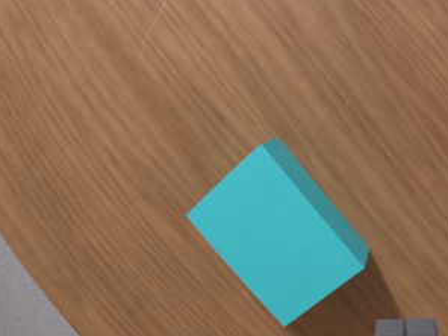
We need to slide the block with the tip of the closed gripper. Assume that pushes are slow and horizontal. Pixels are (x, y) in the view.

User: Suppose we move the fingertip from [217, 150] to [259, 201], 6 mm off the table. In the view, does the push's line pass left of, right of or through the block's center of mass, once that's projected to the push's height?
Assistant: Through it

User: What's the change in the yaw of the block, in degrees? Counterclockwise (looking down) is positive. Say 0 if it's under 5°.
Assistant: 0
